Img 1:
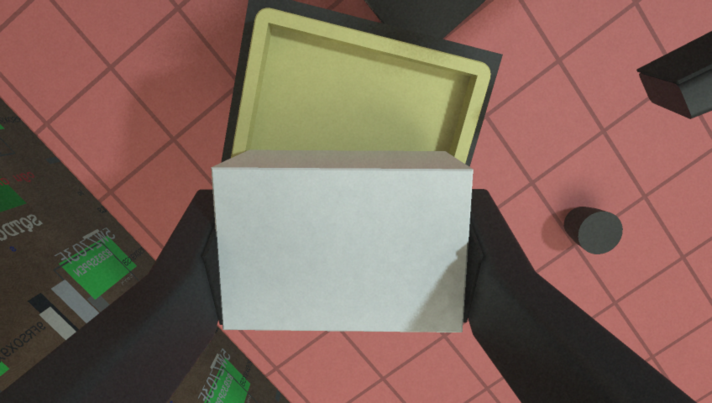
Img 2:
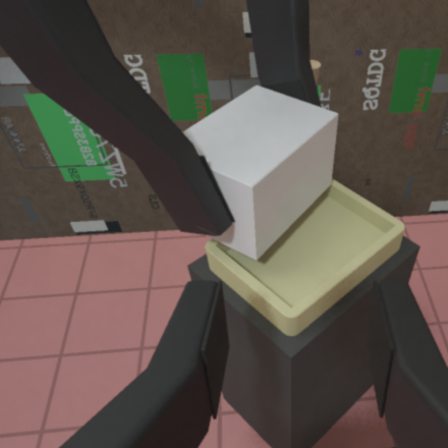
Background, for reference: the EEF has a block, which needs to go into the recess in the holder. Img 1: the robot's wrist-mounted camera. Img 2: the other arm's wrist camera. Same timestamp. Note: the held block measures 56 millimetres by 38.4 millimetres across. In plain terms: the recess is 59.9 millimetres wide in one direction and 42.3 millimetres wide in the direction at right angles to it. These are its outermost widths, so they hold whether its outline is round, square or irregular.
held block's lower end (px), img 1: (346, 215)
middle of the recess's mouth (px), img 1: (357, 124)
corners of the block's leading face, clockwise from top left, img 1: (249, 149), (444, 151), (438, 276), (255, 274)
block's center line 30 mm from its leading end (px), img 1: (342, 249)
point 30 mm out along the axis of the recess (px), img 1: (361, 132)
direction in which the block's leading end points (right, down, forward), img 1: [0.01, -0.23, 0.97]
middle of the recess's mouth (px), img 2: (308, 235)
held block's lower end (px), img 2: (258, 202)
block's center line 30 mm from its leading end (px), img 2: (254, 136)
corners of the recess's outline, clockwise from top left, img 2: (215, 245), (320, 178), (395, 225), (291, 308)
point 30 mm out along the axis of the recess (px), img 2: (310, 172)
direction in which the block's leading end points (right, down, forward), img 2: [-0.05, 0.64, 0.76]
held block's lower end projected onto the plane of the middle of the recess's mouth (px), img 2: (258, 206)
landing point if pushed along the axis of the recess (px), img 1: (346, 213)

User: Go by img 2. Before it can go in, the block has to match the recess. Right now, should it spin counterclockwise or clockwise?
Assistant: clockwise

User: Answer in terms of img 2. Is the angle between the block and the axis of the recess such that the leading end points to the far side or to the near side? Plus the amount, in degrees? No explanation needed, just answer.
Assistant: near side, 2 degrees

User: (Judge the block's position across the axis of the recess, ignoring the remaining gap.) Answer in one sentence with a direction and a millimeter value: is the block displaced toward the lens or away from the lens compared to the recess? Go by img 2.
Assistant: It is displaced 17.3 mm away from the lens.

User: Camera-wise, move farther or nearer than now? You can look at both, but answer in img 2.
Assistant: Nearer

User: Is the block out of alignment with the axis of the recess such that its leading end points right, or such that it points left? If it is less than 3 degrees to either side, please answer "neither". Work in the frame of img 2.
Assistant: neither

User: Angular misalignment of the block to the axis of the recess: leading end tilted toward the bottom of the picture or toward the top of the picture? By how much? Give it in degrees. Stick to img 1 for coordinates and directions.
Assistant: 0 degrees
